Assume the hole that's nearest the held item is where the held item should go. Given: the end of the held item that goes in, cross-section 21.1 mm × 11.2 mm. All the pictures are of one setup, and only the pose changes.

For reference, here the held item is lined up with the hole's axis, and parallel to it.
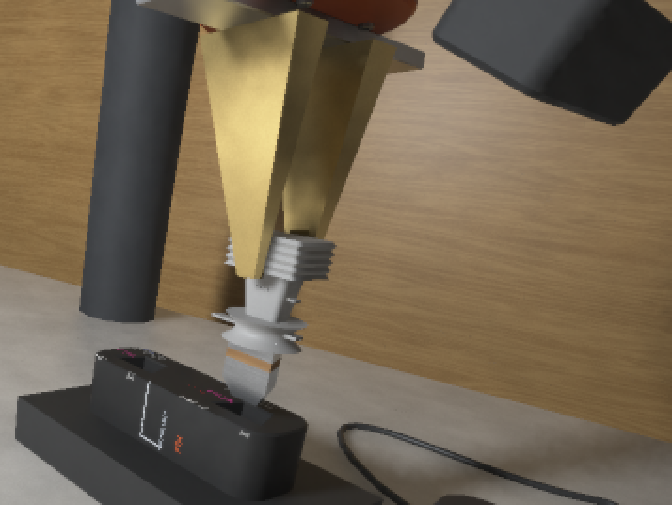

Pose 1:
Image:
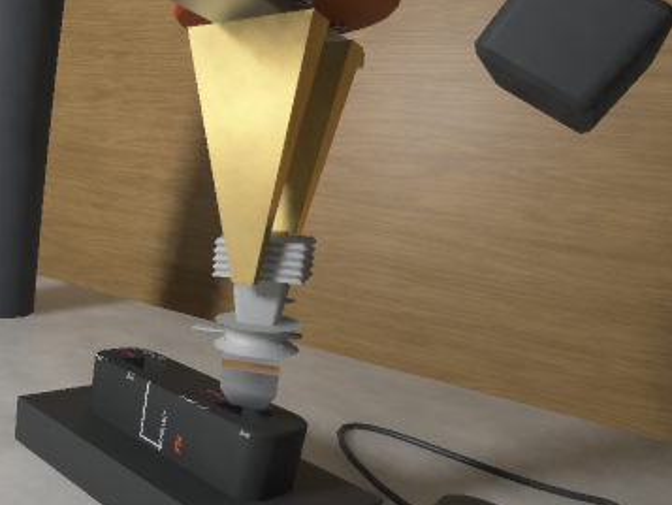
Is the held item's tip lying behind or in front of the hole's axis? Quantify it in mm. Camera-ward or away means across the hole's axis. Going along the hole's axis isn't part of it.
In front, 3.1 mm
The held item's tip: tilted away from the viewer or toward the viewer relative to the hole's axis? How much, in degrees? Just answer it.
Away, 3°

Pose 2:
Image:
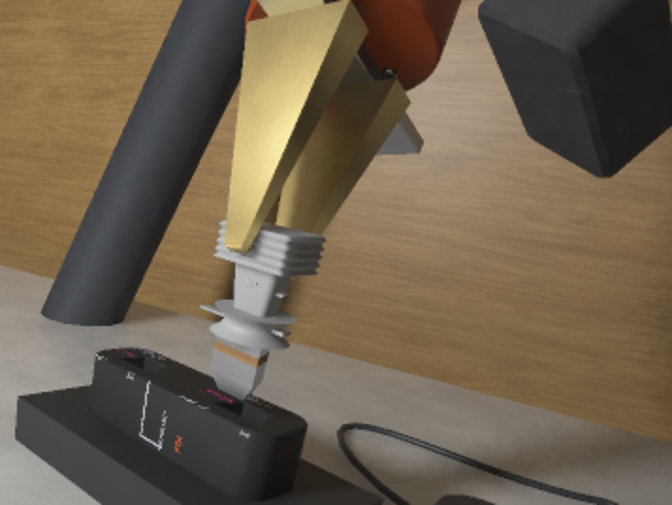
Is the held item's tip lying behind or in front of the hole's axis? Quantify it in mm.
In front, 2.2 mm
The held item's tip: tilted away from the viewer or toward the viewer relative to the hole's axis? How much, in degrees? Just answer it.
Away, 2°

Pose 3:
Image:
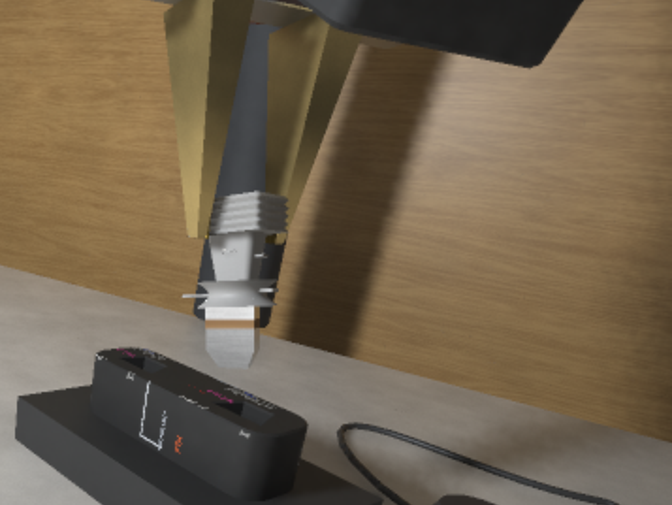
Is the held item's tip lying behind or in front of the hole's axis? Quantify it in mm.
Behind, 1.3 mm
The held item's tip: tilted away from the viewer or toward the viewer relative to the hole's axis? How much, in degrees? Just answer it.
Toward, 10°

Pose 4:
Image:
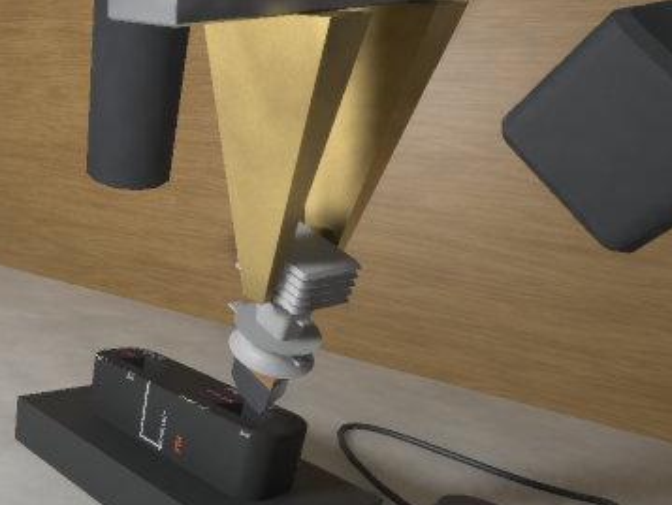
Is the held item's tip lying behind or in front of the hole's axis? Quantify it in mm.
In front, 14.1 mm
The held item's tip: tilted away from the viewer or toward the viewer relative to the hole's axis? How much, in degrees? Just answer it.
Away, 20°

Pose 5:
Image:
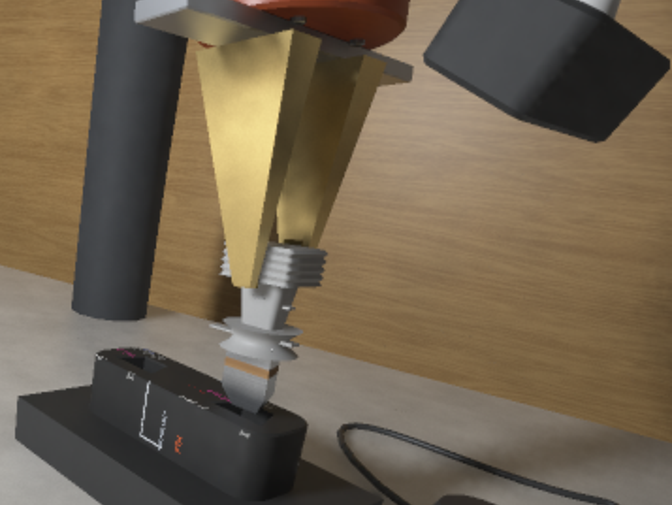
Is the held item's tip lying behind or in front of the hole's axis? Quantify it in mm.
Behind, 2.2 mm
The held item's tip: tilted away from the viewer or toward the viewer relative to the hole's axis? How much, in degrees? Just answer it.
Toward, 2°
